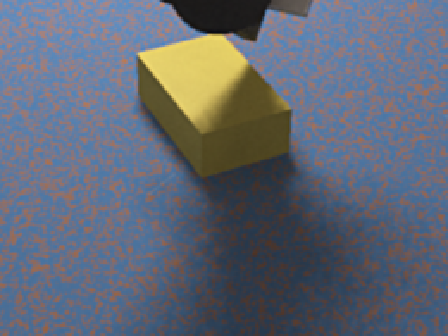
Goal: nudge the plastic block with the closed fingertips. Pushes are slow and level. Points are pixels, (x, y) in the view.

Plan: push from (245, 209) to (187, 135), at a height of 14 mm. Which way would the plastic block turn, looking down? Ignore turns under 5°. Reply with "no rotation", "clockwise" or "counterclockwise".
clockwise
